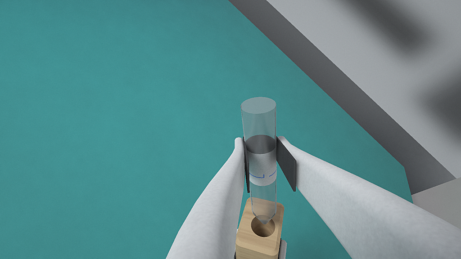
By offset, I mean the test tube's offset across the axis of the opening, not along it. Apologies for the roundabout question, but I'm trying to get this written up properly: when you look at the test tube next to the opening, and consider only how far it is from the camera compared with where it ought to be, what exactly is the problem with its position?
It's too far from the camera
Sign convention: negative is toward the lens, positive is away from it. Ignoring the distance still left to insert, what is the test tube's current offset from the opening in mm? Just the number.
1.4
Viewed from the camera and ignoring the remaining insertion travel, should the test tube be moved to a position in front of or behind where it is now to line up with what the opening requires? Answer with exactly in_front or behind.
in_front
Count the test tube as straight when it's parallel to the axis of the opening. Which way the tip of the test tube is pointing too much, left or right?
It points too much to the right.
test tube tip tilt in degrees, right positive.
4.3
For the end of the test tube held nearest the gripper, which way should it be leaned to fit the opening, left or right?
right
